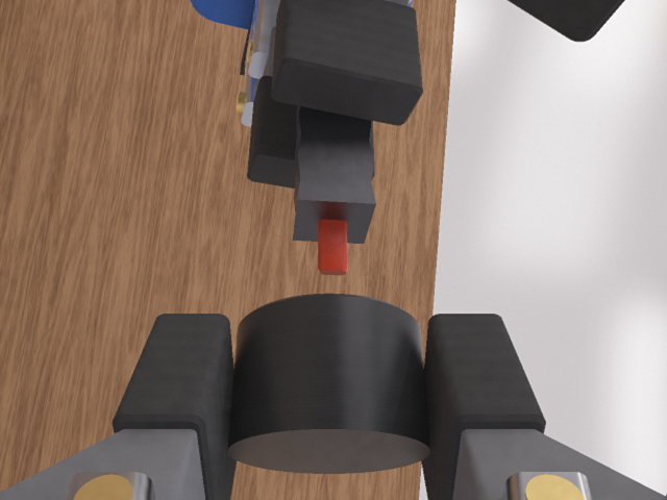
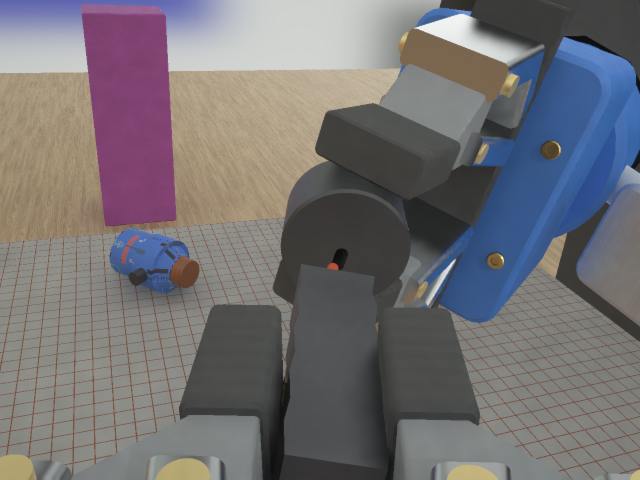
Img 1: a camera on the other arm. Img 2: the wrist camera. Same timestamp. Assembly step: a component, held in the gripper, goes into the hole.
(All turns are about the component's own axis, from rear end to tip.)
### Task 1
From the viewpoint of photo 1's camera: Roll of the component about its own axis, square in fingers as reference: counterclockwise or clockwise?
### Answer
counterclockwise
